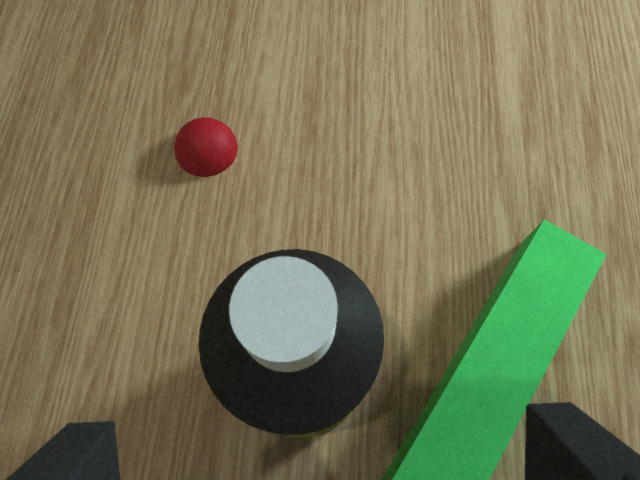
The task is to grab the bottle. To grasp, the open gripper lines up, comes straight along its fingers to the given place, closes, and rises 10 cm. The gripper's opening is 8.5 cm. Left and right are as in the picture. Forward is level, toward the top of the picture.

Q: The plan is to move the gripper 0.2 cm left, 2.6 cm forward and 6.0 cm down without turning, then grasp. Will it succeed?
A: Yes

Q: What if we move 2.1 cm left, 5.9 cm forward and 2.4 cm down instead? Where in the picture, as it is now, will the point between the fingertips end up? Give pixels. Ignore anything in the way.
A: (252, 239)
